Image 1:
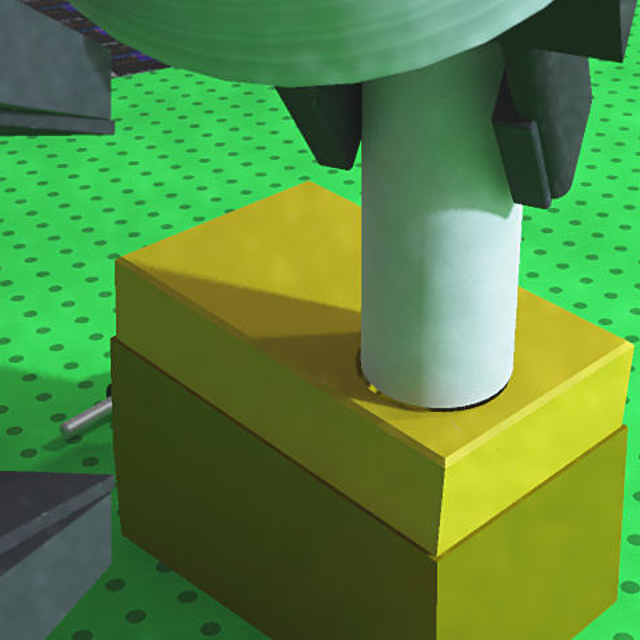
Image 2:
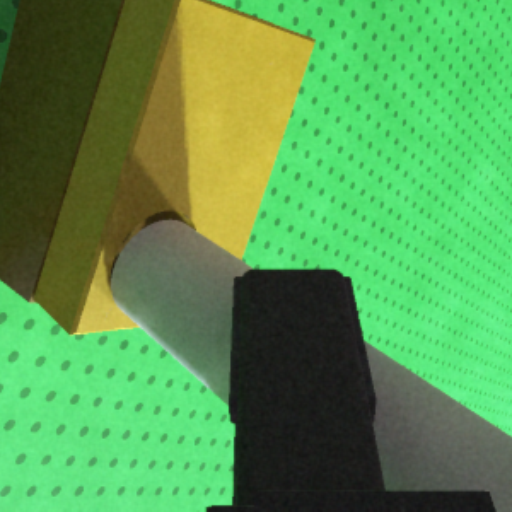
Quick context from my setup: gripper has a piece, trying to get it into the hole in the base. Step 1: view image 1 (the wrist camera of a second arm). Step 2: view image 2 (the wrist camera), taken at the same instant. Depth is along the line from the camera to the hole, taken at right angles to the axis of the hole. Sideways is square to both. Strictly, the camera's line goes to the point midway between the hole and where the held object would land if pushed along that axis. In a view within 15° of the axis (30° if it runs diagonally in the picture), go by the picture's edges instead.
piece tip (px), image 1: (436, 361)
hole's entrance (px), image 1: (432, 365)
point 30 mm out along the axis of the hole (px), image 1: (445, 220)
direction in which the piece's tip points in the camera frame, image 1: [-0.01, 0.89, 0.45]
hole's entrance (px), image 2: (156, 260)
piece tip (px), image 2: (156, 268)
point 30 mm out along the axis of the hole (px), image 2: (231, 315)
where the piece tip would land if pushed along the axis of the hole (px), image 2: (152, 265)
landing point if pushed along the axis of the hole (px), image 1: (435, 370)

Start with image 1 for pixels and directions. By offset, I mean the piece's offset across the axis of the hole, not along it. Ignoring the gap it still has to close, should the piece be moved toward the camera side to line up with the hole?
No

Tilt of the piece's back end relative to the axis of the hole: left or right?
left

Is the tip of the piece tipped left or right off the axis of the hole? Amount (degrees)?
2.7° right

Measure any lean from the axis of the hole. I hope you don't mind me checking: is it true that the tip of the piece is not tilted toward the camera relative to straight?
Yes
